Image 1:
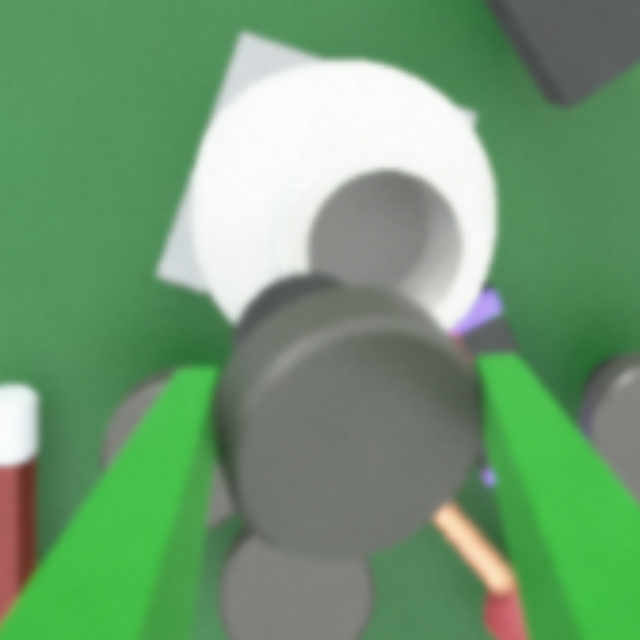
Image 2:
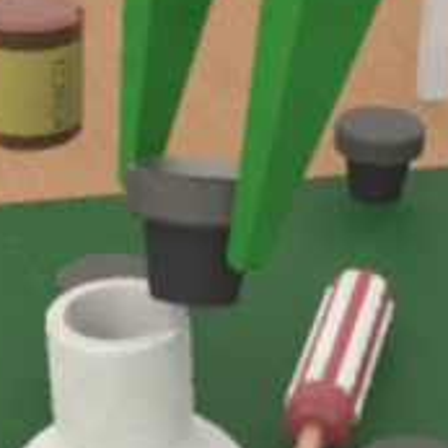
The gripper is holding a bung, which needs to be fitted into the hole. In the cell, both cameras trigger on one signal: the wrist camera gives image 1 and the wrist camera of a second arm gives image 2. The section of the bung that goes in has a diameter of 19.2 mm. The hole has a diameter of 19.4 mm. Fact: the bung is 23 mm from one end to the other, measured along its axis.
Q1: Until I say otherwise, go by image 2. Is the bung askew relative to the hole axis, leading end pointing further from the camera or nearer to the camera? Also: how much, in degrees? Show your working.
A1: If it were straight, the bung would be seen about 60° from end-on
It's seen about 79° from end-on
Its rear end leans 79 - 60 = 19° further from the camera, so its leading end points nearer to the camera
Final answer: 19° nearer
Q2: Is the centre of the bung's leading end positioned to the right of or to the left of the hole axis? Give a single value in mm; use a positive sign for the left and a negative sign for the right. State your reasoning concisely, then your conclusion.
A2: Leading end at (193, 297), hole at (117, 312)
Gap along the axis ≈ 4.4 mm
Pushed straight in, it lands at (194, 319)
Its miss has a component of 76.6 px to the right
Scale that way ≈ 5.61 px/mm
Offset = 76.6 / 5.61 = 13.7 mm
Final answer: -13.7
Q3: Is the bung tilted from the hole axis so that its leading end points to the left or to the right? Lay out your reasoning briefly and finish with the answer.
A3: Leading end at (193, 297)
20 mm back along its center line: (202, 185)
If it were straight, that would be at (188, 196)
The difference has a component of 14.8 px to the right
At about 5.76 px/mm, that's 14.8 / 5.76 = 2.6 mm
Its rear end leans asin(2.6 / 20) = 7° that way, so its leading end points to the left
Final answer: Left
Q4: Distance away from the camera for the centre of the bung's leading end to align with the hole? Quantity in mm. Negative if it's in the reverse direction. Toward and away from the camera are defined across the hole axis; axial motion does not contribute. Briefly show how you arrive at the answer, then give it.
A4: Leading end at (193, 297), hole at (117, 312)
Gap along the axis ≈ 4.4 mm
Pushed straight in, it lands at (194, 319)
Its miss has a component of 11.1 px nearer to the camera
Scale that way ≈ 2.84 px/mm
Offset = 11.1 / 2.84 = 3.9 mm
Final answer: 3.9
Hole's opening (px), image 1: (386, 248)
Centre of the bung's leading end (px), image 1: (299, 334)
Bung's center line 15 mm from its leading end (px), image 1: (337, 402)
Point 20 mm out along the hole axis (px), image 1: (417, 273)
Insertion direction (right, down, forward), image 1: [-0.14, 0.03, 0.99]
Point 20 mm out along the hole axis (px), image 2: (110, 213)
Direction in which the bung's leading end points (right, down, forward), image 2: [-0.07, 0.99, 0.11]
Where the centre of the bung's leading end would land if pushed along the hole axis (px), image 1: (296, 326)
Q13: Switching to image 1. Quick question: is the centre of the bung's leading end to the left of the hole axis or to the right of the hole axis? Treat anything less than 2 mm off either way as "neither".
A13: Left
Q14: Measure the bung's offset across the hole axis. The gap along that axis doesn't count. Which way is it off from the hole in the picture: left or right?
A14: Left
